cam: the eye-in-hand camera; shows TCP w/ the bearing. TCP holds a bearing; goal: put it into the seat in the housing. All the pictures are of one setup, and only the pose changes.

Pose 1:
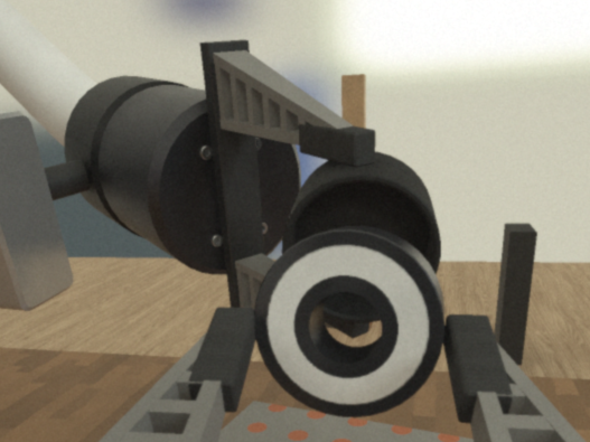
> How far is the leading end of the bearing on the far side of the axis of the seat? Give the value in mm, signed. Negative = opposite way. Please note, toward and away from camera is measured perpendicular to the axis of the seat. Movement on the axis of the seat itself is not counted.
0.0
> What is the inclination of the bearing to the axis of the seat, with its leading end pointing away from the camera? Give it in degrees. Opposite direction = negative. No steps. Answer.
17

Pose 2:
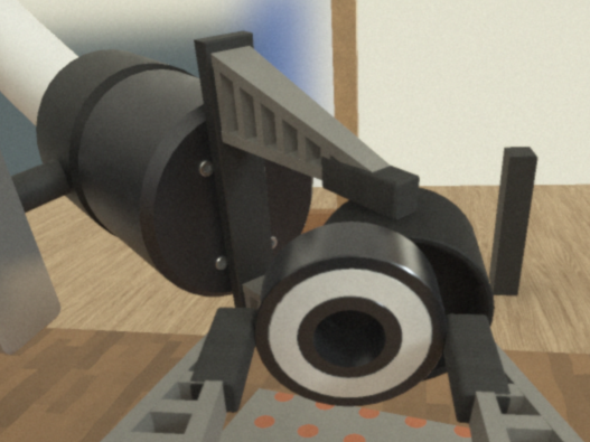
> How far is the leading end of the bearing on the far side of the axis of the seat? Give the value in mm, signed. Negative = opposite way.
-8.7
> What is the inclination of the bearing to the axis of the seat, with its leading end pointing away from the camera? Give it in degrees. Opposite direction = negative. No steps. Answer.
1

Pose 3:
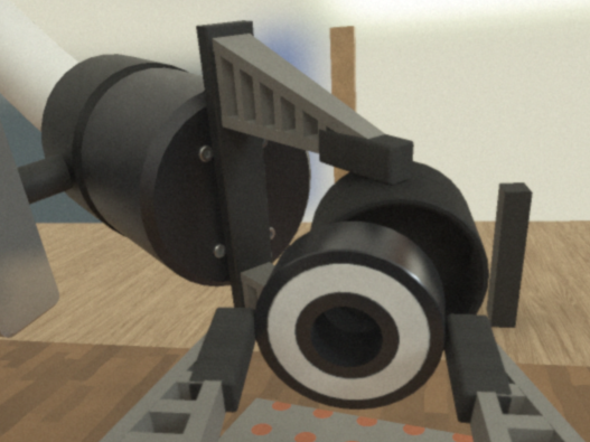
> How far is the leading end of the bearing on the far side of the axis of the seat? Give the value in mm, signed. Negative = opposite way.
-1.9
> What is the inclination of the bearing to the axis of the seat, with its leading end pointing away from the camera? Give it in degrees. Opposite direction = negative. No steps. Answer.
2

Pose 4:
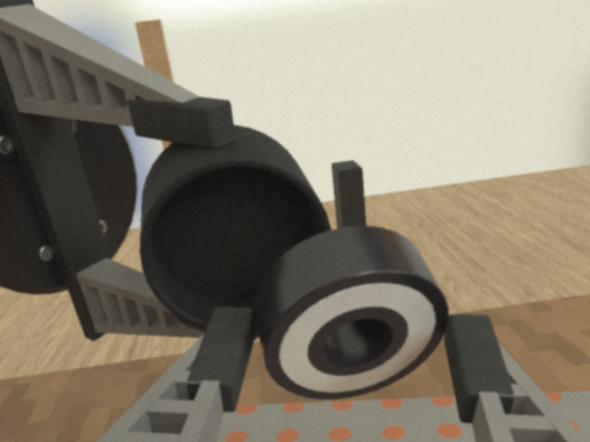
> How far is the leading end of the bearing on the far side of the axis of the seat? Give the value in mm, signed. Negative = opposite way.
12.0
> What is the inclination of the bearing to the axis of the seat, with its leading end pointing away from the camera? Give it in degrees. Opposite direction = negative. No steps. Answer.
-12

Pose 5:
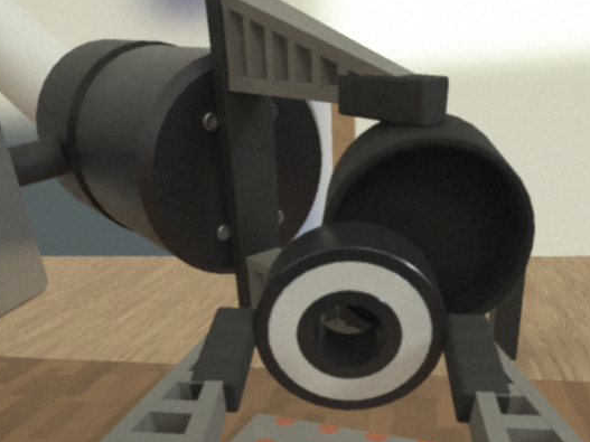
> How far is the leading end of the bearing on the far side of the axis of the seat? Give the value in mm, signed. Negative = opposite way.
12.5
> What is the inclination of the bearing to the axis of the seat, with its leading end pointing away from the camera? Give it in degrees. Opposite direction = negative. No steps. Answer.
0

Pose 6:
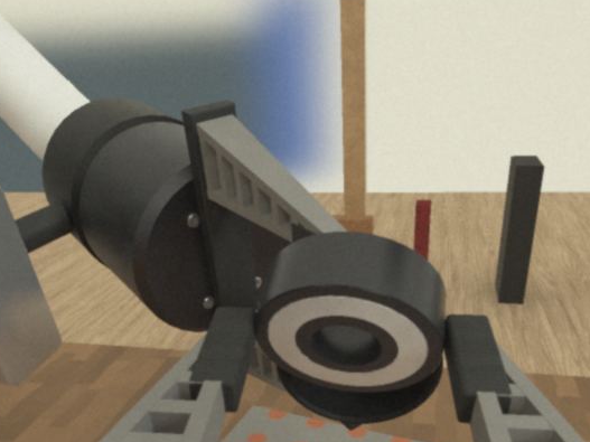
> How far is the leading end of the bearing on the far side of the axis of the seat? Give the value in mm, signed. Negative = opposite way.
-29.8
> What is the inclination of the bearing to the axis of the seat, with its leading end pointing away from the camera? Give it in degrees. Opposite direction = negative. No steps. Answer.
-17

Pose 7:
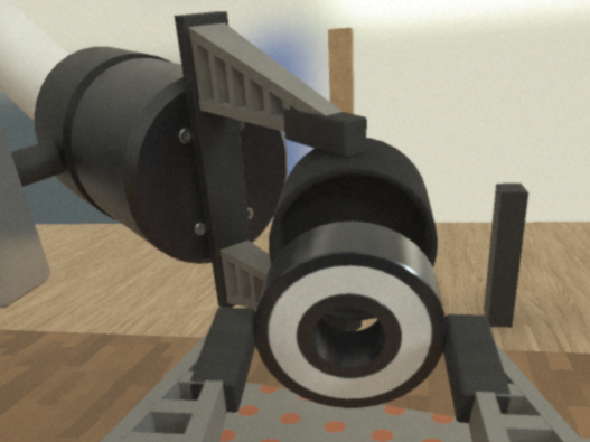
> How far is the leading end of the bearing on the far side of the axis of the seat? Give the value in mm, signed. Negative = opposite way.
0.0
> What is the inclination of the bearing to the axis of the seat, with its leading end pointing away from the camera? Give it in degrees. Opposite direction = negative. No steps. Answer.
0

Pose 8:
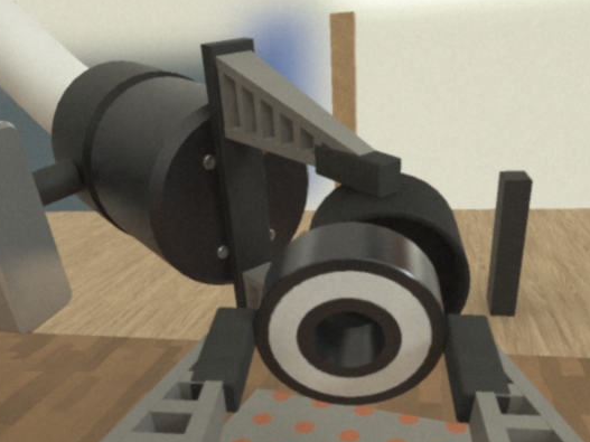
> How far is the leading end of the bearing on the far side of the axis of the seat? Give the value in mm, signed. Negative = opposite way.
-10.0
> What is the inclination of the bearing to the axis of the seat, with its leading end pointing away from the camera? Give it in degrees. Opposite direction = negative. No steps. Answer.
-3
